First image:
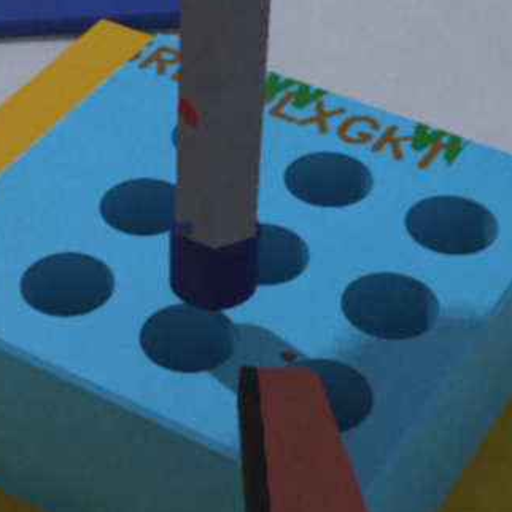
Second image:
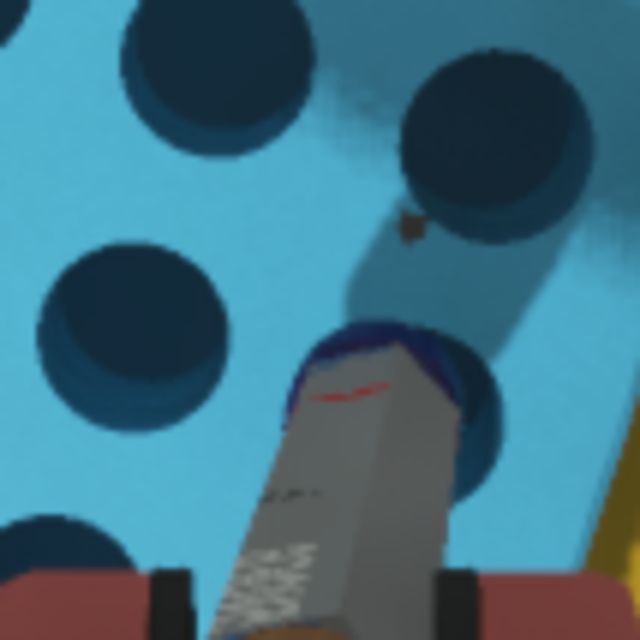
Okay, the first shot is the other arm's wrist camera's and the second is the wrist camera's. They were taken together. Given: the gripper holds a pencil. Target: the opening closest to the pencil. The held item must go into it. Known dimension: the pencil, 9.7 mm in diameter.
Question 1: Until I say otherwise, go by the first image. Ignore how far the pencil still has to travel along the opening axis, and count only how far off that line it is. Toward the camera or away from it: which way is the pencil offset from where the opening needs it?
Away
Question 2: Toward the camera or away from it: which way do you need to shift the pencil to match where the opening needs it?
Toward
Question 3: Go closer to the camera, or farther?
Closer.
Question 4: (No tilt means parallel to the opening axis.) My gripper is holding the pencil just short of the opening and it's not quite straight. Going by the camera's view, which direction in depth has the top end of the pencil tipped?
Away from the camera
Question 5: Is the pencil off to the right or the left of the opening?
It's off to the right.
